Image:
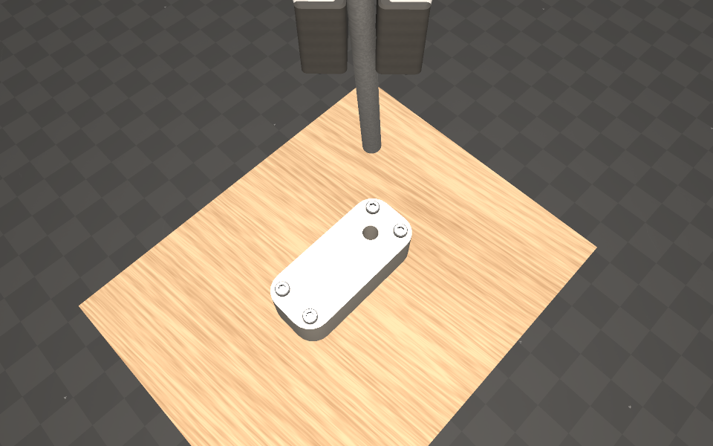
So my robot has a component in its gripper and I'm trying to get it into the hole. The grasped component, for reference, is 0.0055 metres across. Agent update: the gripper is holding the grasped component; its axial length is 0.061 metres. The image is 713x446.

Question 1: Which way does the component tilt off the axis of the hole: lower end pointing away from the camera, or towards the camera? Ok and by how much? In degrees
away, 4°
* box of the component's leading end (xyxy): [362, 137, 381, 153]
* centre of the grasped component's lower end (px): (371, 145)
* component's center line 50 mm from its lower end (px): (361, 16)
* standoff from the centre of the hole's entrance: 53.9 mm
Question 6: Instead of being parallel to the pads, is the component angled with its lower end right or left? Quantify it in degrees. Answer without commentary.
right, 4°
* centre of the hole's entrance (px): (370, 232)
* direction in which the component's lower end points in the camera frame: [0.08, 0.39, 0.92]
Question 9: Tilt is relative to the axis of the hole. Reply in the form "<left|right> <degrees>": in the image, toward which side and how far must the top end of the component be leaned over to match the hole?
right 4
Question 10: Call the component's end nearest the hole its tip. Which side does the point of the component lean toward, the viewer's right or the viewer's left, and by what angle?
The viewer's right, 4°
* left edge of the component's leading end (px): (362, 145)
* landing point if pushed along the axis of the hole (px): (367, 229)
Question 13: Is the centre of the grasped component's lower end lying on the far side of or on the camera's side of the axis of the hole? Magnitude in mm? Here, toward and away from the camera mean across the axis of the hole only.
far side, 1.5 mm
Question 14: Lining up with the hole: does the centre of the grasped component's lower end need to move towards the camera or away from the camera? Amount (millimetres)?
towards, 1.5 mm
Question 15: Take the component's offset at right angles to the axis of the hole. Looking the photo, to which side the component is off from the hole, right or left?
Left
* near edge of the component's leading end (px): (371, 153)
